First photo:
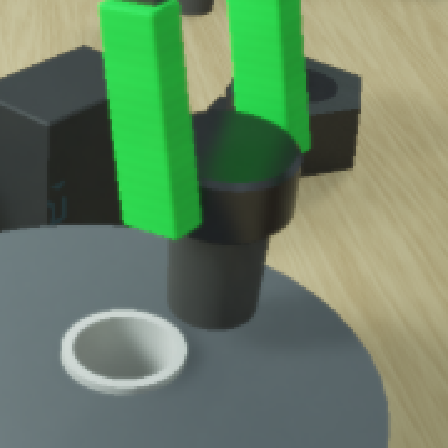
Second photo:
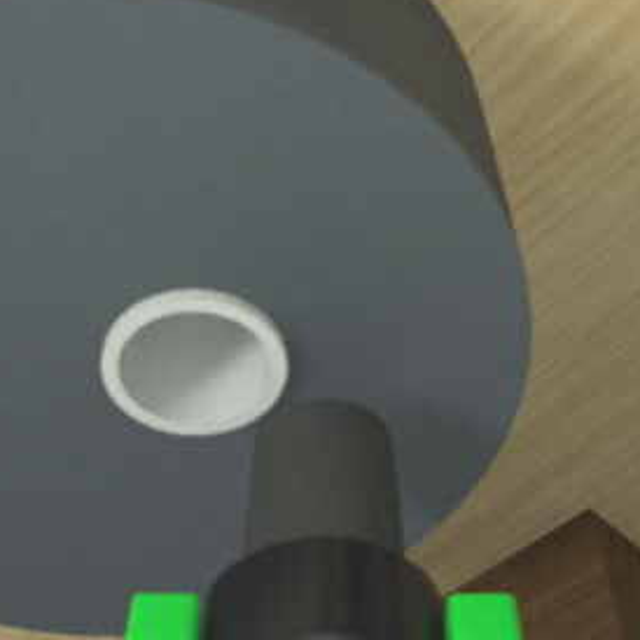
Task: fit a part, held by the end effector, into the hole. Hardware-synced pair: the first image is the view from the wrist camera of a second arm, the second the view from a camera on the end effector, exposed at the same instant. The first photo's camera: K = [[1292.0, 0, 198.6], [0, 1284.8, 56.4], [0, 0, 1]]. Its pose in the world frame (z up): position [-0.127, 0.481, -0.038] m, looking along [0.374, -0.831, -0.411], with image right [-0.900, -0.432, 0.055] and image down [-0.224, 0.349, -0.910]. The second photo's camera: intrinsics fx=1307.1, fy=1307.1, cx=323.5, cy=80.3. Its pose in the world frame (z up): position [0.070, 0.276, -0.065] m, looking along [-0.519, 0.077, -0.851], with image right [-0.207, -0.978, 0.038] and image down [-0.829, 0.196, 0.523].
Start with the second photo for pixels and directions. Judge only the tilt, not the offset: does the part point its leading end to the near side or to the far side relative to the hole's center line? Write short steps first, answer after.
If it were straight, the part would be seen about 47° from end-on
It's seen about 51° from end-on
Its tail end leans 51 - 47 = 4° to the far side, so its leading end points to the near side
=> Near side
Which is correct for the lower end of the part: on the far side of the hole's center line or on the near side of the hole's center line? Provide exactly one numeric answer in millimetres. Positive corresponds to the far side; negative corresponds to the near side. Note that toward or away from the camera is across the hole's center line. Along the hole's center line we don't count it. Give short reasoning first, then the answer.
The second photo: leading end at (323, 445), hole at (194, 369)
The first photo: leading end at (212, 300), hole at (124, 347)
Let g be the gap along the axis, d the offset away from the second photo's camera, and s the offset to the right in the second photo
s ≈ 15.8 mm
In the second photo it looks 8.4 mm out along the axis: 0.7 g + 0.72 d - 0.05 s = 8.4
In the first photo it looks 8.8 mm out along the axis: 0.8 g - 0.4 d + 0.46 s = 8.8
Solving: g = 5.6 mm, d = 7.3 mm
=> 7.3
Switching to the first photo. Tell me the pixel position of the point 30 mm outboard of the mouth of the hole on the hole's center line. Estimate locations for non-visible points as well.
(129, 205)
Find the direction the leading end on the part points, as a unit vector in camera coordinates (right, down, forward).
[-0.08, 0.88, 0.47]
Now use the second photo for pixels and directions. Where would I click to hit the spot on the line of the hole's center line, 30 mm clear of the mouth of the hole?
(181, 576)
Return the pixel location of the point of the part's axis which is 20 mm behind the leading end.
(323, 591)
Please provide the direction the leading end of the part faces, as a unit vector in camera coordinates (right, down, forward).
[0.00, -0.57, 0.82]
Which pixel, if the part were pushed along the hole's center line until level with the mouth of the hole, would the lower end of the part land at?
(321, 411)
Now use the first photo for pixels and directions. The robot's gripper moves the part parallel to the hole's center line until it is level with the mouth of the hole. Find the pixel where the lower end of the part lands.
(210, 325)
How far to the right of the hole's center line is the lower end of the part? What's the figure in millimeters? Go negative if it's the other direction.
15.6
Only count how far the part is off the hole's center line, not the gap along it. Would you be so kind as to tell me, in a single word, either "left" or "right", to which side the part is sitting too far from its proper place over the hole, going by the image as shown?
right
